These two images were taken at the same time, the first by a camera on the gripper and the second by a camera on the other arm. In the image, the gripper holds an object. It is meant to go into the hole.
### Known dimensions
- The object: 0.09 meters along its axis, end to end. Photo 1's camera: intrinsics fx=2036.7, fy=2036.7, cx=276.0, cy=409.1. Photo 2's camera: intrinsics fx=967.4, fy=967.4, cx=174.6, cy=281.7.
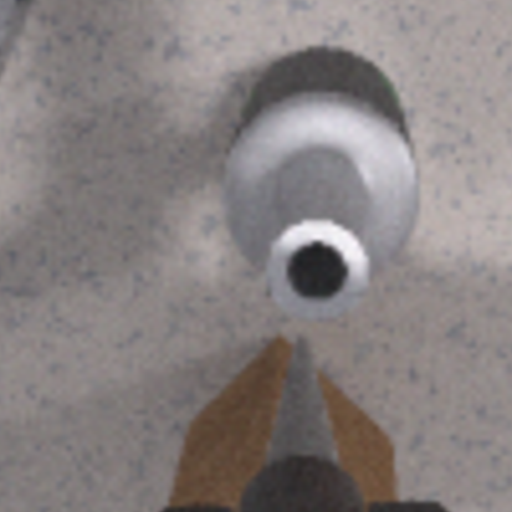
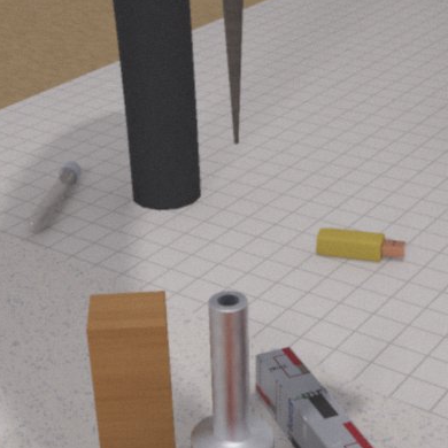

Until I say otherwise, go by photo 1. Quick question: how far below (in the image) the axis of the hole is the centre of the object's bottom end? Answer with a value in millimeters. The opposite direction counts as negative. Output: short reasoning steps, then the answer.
Tip at (301, 344), hole at (317, 271)
Gap along the axis ≈ 50.5 mm
Pushed straight in, it lands at (309, 236)
Its miss has a component of 34.4 px toward the top of the picture
Scale that way ≈ 8.89 px/mm
Offset = 34.4 / 8.89 = 3.9 mm
=> -3.9

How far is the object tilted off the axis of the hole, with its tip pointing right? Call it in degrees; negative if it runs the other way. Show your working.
Tip at (301, 344)
30 mm back along its center line: (302, 437)
If it were straight, that would be at (295, 441)
The difference has a component of 6.8 px right
At about 13.82 px/mm, that's 6.8 / 13.82 = 0.5 mm
Its back end leans asin(0.5 / 30) = 1° that way, so its tip points left
=> -1
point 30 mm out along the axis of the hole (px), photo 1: (314, 333)
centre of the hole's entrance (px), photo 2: (228, 300)
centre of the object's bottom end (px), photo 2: (236, 143)
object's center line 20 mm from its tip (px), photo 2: (234, 71)
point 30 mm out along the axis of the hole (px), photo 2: (225, 209)
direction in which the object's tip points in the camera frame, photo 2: [0.06, 0.85, 0.52]
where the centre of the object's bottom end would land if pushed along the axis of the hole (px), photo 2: (239, 303)
